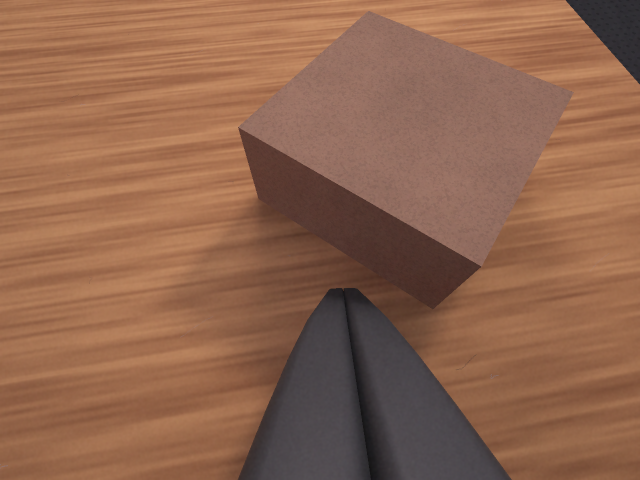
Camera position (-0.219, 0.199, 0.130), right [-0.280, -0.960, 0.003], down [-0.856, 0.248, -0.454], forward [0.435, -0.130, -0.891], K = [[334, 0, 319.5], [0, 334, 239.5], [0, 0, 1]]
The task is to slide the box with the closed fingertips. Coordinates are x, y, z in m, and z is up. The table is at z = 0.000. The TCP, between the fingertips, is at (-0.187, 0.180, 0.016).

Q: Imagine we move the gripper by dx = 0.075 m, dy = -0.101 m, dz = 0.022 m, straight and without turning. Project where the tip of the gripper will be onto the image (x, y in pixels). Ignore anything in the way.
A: (513, 56)

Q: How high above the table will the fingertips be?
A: 0.038 m

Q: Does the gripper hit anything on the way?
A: Yes.
